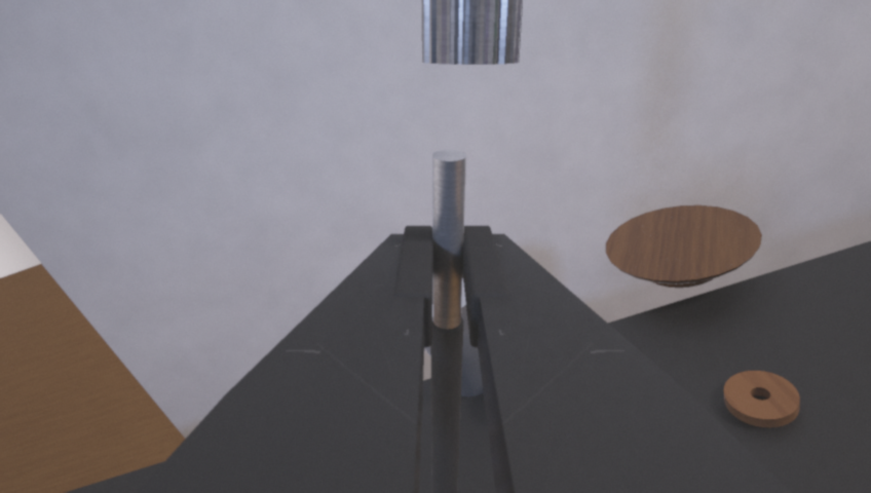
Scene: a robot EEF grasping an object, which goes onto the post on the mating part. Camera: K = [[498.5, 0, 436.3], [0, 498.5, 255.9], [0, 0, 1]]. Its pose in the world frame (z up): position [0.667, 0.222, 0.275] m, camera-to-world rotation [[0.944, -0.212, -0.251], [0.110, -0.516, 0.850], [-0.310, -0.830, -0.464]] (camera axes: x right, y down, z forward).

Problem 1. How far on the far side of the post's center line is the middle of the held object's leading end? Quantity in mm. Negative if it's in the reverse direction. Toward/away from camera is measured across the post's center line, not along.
-0.7
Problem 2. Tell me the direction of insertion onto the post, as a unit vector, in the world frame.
[-0.31, 0.00, -0.95]
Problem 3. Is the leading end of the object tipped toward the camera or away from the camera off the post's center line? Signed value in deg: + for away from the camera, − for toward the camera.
-8
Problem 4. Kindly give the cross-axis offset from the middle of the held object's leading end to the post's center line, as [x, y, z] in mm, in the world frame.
[-3.3, 0.4, 1.1]
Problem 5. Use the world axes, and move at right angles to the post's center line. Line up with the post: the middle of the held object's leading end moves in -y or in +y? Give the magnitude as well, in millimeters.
0.4 mm +y
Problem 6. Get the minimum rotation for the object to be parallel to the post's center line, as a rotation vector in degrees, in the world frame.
[7, 1, -2]
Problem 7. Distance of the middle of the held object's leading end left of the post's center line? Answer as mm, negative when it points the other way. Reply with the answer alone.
-3.4
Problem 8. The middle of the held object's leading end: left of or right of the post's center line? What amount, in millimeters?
3.4 mm right
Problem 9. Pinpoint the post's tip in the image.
(449,155)
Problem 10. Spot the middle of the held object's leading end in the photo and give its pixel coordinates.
(470,62)
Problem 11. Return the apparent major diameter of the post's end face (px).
34
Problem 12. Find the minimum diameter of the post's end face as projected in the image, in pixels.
12
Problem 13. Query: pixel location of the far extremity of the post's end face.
(449,149)
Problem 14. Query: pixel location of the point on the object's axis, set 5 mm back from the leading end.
(471,30)
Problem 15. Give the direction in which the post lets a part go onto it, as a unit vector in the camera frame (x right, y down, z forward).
[0.00, 0.85, 0.52]
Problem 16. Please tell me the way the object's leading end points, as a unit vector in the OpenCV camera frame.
[0.00, 0.92, 0.40]
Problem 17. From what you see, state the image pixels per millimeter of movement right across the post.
5.2
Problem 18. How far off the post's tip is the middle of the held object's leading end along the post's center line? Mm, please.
17.1 mm
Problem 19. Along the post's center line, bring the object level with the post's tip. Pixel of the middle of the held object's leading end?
(467,156)
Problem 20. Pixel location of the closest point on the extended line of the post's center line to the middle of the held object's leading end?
(450,61)
